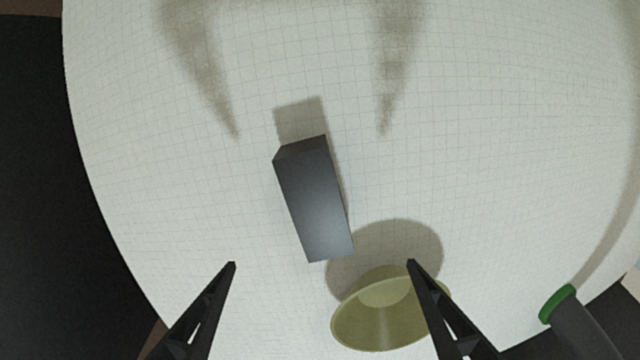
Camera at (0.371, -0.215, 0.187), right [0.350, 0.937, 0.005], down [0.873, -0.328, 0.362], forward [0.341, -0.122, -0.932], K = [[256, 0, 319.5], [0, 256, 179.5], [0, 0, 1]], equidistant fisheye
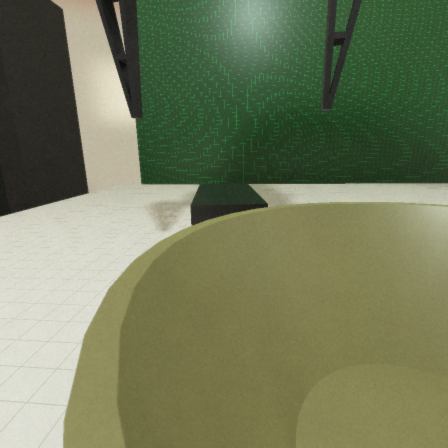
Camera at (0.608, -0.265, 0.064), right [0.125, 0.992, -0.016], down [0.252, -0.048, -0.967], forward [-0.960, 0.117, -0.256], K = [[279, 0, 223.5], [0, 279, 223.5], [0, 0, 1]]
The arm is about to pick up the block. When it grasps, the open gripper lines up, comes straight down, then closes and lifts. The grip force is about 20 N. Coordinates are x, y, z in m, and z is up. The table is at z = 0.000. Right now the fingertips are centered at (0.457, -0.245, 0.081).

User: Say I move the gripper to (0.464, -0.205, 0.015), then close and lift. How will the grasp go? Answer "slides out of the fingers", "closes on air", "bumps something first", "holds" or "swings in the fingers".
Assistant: bumps something first
